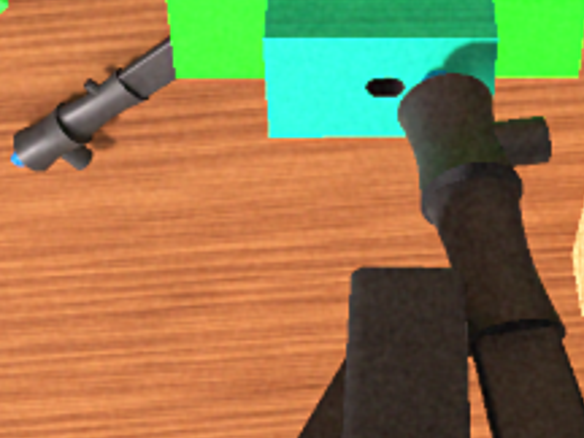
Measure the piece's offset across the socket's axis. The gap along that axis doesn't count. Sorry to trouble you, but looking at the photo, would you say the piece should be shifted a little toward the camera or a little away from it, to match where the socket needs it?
away

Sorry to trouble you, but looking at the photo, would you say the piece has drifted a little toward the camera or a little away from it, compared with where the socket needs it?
toward

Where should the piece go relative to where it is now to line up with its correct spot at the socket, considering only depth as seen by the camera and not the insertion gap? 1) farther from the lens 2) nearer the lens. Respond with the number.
1

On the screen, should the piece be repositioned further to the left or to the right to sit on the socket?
It should be repositioned further to the left.

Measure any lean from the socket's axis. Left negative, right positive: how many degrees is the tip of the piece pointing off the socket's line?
-8.9°

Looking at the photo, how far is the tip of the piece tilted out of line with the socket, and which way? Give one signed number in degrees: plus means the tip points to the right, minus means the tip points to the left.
-8.9°
